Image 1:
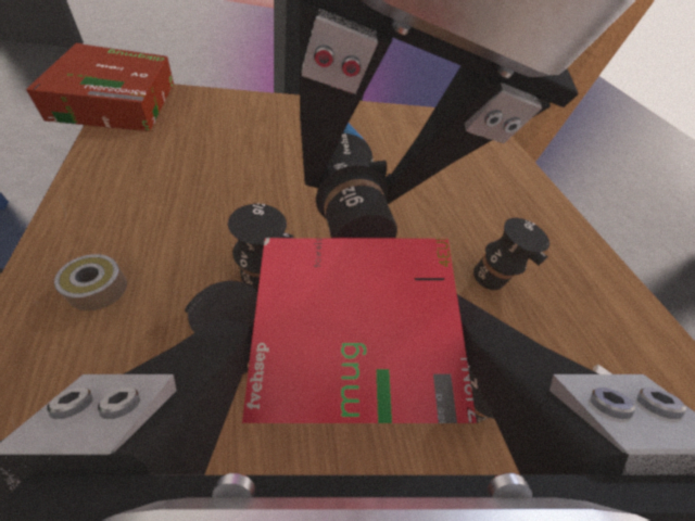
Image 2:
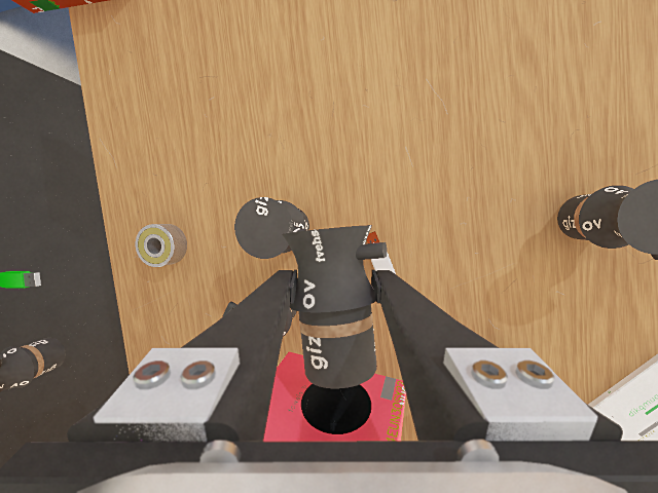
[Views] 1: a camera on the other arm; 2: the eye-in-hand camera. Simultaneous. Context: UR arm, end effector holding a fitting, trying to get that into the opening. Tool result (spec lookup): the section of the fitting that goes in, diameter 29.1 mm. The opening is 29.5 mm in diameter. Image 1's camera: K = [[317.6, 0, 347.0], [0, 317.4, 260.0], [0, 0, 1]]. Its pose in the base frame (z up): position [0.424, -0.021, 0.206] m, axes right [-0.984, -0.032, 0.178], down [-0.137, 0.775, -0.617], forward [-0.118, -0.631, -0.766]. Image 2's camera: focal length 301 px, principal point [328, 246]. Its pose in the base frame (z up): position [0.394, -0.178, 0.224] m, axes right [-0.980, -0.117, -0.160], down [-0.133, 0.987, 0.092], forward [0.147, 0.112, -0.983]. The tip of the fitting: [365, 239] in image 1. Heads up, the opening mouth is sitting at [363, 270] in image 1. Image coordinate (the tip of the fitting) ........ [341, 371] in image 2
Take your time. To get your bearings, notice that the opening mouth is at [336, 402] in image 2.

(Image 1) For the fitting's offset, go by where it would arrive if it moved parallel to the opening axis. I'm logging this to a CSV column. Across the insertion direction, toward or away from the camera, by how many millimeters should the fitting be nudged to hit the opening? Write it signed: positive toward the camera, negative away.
2
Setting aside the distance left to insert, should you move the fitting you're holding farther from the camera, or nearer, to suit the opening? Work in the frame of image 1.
Nearer
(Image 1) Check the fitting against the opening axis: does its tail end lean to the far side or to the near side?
Far side
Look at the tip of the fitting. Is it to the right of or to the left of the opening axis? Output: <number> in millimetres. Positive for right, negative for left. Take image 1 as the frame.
1
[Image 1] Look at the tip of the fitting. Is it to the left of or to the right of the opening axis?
Right
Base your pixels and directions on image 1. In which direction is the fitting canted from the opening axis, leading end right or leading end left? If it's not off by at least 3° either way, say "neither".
Right
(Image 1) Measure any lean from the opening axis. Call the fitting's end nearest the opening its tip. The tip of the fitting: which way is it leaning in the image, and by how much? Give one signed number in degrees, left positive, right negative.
-12.4°
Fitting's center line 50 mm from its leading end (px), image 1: [343, 172]
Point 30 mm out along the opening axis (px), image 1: [362, 208]
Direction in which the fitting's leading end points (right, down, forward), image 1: [0.20, 0.75, -0.63]
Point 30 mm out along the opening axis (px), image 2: [337, 341]
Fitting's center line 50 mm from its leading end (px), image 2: [328, 248]
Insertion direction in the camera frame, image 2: [0.00, 0.94, 0.33]
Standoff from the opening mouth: 15 mm
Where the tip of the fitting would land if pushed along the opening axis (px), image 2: [340, 400]
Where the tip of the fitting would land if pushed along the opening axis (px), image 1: [366, 271]
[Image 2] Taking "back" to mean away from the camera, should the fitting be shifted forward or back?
forward
